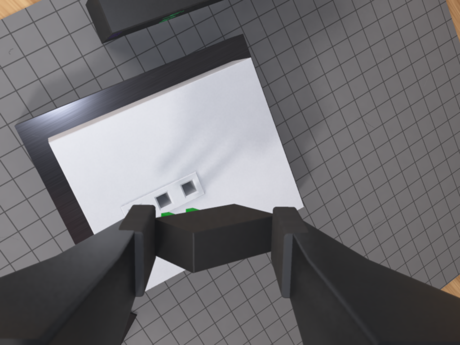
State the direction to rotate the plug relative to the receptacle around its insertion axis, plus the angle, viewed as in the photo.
counterclockwise, 22°
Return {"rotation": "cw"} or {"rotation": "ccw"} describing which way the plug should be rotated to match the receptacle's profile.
{"rotation": "ccw"}
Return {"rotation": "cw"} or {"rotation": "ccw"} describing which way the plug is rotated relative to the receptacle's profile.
{"rotation": "cw"}
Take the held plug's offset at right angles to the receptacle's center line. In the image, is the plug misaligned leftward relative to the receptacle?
Yes
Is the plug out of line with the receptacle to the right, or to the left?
left
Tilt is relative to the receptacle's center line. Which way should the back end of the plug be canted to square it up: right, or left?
It should be canted left.
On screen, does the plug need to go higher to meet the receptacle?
Yes
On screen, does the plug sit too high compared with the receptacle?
No
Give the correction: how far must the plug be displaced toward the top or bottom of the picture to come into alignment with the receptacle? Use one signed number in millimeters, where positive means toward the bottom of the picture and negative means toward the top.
-4 mm
